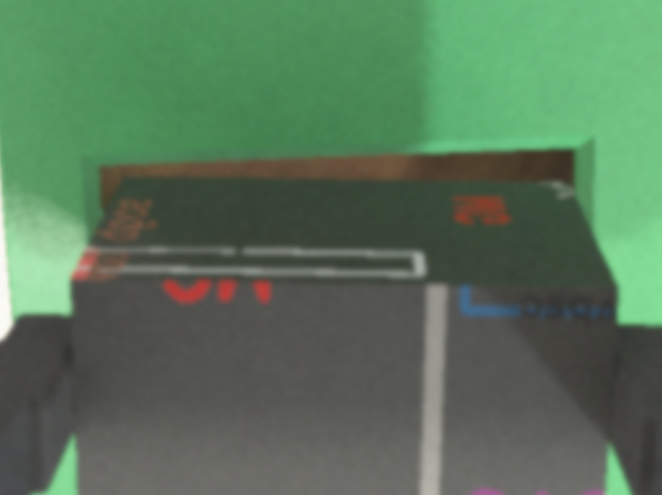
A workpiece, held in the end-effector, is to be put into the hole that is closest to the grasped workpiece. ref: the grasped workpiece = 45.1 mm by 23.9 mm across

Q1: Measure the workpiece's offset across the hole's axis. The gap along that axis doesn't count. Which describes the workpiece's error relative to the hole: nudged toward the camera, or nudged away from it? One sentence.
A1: It's nudged toward the camera.
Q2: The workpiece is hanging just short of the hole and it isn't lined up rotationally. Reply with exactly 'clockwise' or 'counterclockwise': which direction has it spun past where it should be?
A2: clockwise
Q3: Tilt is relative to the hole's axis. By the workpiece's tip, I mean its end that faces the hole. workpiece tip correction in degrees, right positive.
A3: -4
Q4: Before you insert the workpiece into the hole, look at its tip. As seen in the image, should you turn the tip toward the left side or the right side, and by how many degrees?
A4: The left side, 4 degrees
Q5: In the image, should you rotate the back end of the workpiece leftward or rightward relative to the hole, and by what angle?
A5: Rightward, 4°
